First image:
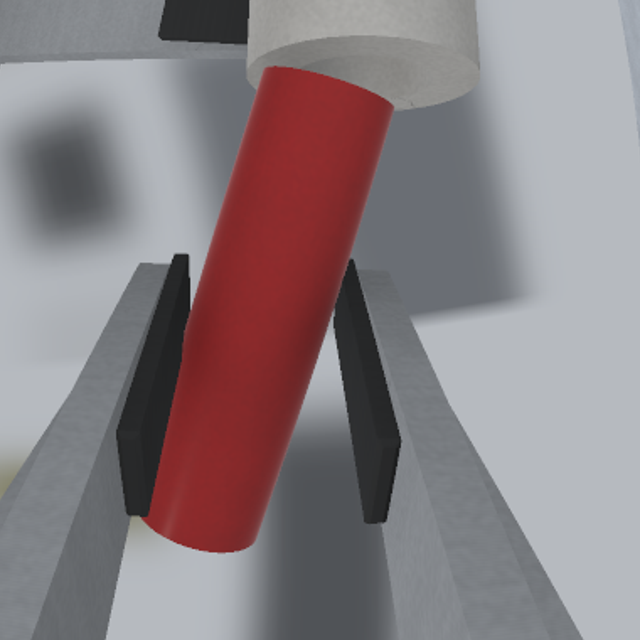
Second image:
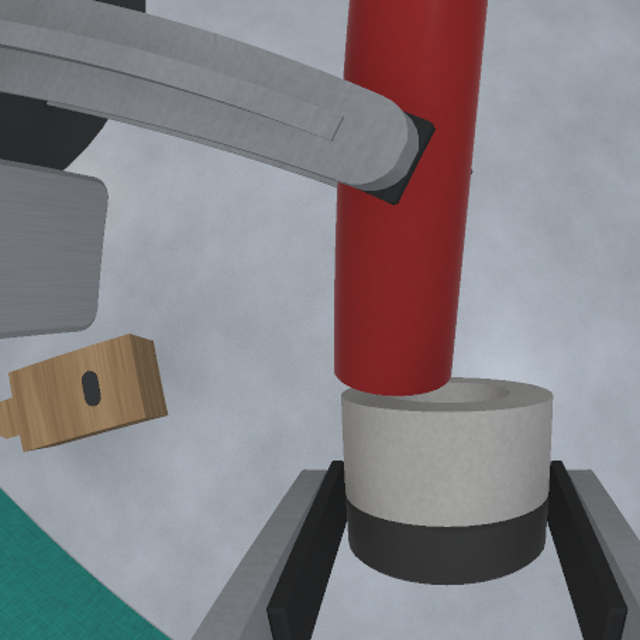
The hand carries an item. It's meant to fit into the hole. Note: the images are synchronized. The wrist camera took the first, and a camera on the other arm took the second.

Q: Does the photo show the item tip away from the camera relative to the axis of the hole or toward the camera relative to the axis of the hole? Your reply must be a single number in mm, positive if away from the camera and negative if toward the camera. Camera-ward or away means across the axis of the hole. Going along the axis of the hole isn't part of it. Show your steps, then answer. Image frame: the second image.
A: The second image: tip at [392, 369], hole at [447, 391]
The first image: tip at [328, 89], hole at [363, 79]
Let g be the gap along the axis, d the offset away from the second image's camera, and s the offset to the right in the second image
s ≈ -8.3 mm
In the second image it looks 3.3 mm out along the axis: 0.99 g + 0.16 d + 0.01 s = 3.3
In the first image it looks -4.5 mm across the axis (right is positive): 0.99 d + 0.14 s = -4.5
Solving: g = 4.0 mm, d = -3.4 mm
Answer: -3.4

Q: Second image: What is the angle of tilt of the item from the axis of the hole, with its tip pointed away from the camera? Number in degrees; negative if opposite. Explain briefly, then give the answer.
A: If it were straight, the item would be seen about 83° from end-on
It's seen about 66° from end-on
Its back end leans 83 - 66 = 17° toward the camera, so its tip points away from the camera
Answer: 17

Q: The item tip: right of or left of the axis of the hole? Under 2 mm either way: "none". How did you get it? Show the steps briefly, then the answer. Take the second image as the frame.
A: Tip at [392, 369], hole at [447, 391]
Gap along the axis ≈ 4.0 mm
Pushed straight in, it lands at [393, 395]
Its miss has a component of 53.9 px left
Scale that way ≈ 6.48 px/mm
Offset = 53.9 / 6.48 = 8.3 mm
Answer: Left
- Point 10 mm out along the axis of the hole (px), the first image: [363, 148]
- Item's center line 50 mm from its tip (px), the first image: [219, 447]
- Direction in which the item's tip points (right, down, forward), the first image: [0.29, -0.96, -0.02]
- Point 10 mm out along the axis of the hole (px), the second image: [447, 327]
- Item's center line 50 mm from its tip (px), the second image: [416, 22]
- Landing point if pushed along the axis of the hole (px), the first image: [329, 61]

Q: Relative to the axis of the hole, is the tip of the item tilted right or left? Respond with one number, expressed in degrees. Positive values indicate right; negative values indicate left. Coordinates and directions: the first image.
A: 16

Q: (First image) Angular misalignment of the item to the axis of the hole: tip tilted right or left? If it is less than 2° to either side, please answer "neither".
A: Right
